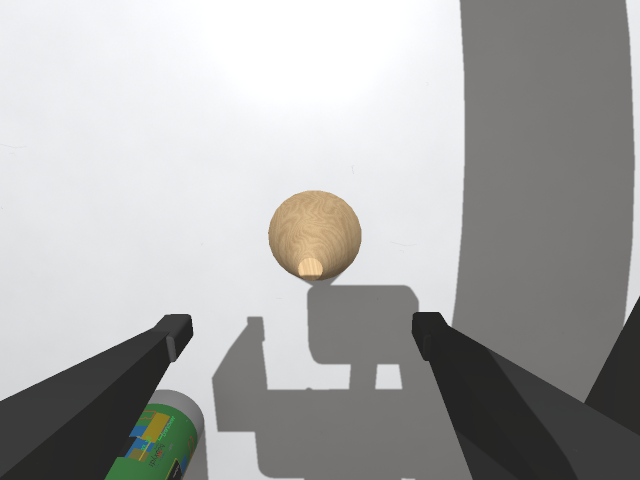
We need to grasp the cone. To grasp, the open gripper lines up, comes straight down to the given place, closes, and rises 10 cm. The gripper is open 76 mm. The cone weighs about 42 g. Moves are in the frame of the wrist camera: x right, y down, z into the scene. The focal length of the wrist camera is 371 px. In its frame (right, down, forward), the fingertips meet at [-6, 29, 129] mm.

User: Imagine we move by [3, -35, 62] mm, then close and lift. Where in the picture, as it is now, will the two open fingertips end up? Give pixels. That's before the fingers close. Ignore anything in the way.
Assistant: [239, 229] and [387, 227]

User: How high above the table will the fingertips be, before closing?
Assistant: 43 mm

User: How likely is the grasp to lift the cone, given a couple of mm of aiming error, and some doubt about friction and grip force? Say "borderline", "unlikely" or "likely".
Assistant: unlikely
